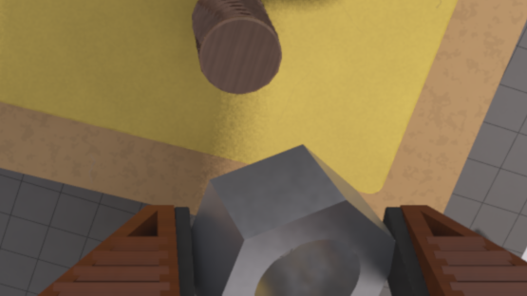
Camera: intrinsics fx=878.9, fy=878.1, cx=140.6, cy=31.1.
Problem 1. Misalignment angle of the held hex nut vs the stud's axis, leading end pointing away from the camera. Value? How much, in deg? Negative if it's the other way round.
-14

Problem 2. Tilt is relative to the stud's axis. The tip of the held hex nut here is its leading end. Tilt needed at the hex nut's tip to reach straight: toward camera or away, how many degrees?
Away, 14°

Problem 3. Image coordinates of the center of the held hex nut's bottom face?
(268, 223)

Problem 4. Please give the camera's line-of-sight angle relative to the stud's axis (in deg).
21

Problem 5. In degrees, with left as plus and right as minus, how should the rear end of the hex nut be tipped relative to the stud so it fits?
+13°

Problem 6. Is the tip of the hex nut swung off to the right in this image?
No.

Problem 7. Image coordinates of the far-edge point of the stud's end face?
(250, 91)

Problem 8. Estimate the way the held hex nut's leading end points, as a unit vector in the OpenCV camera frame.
[-0.28, -0.45, 0.85]

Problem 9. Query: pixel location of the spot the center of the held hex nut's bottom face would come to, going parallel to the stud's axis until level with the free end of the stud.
(243, 127)

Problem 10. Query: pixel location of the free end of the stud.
(240, 56)

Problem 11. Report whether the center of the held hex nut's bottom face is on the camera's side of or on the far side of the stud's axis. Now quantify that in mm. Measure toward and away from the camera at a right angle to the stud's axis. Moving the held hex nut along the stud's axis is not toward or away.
14.0 mm to the far side

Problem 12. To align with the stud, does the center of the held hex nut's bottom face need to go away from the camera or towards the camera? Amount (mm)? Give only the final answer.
14.0 mm towards

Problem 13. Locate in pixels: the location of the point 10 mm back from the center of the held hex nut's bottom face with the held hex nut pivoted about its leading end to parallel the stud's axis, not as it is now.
(278, 260)

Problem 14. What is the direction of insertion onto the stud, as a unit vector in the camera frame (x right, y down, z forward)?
[0.00, -0.31, 0.95]

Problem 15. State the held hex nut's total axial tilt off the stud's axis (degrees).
19
